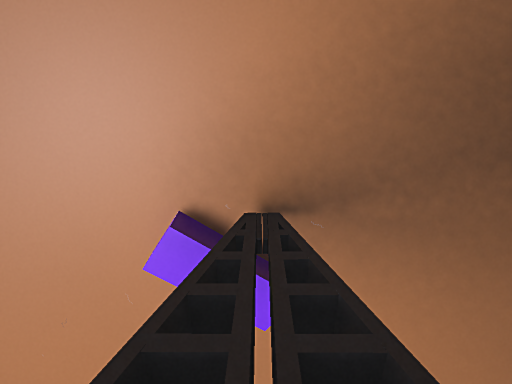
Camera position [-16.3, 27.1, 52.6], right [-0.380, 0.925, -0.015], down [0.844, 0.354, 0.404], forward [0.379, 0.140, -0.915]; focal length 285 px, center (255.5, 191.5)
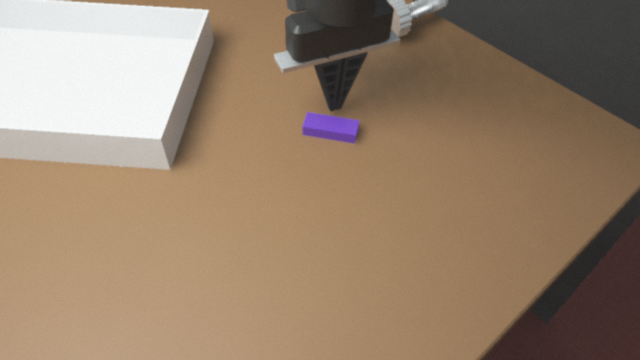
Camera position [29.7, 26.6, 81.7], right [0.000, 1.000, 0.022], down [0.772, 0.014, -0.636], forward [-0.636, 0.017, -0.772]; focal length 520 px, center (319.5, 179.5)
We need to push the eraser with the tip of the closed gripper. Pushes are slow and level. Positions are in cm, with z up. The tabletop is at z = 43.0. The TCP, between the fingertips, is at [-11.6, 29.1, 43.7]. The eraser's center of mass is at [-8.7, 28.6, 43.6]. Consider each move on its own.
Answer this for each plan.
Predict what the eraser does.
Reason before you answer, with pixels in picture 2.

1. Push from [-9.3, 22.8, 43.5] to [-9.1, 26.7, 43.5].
Center of mass: [330, 127]
Path: [275, 124] to [312, 125]
Looking along the push, its line passes 0.3 cm left of the center of mass.
That leaves almost no lever to turn it.
Answer: It slides along with almost no turn.

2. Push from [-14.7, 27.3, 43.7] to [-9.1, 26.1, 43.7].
Center of mass: [330, 127]
Path: [318, 88] to [307, 124]
Looking along the push, its line passes 2.5 cm right of the center of mass.
Pushing on the right turns it counterclockwise.
Answer: It slides, and turns counterclockwise by about 25° (seen from above).

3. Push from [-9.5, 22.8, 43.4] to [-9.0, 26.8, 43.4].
Center of mass: [330, 127]
Path: [274, 122] to [313, 127]
The line of the push goes through the center of mass.
That leaves almost no lever to turn it.
Answer: It slides along with almost no turn.

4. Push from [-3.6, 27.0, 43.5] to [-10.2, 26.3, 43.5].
Center of mass: [330, 127]
Path: [314, 165] to [308, 118]
Looking along the push, its line passes 2.2 cm left of the center of mass.
Pushing on the left turns it clockwise.
Answer: It slides, and turns clockwise by about 40° (seen from above).

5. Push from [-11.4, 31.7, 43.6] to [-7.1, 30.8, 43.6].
Center of mass: [330, 127]
Path: [359, 110] to [352, 139]
Looking along the push, its line passes 2.5 cm left of the center of mass.
Pushing on the left turns it clockwise.
Answer: It slides, and turns clockwise by about 40° (seen from above).

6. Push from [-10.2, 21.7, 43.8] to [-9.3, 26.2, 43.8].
Center of mass: [330, 127]
Path: [264, 115] to [307, 122]
The line of the push goes through the center of mass.
That leaves almost no lever to turn it.
Answer: It slides along with almost no turn.

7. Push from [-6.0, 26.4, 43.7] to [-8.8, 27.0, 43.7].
Center of mass: [330, 127]
Path: [309, 146] to [315, 126]
Looking along the push, its line passes 1.6 cm left of the center of mass.
Pushing on the left turns it clockwise.
Answer: It slides, and turns clockwise by about 25° (seen from above).

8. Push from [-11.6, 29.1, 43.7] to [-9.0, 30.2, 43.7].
Center of mass: [330, 127]
Path: [334, 108] to [345, 125]
Looking along the push, its line passes 1.5 cm left of the center of mass.
Pushing on the left turns it clockwise.
Answer: It slides, and turns clockwise by about 25° (seen from above).
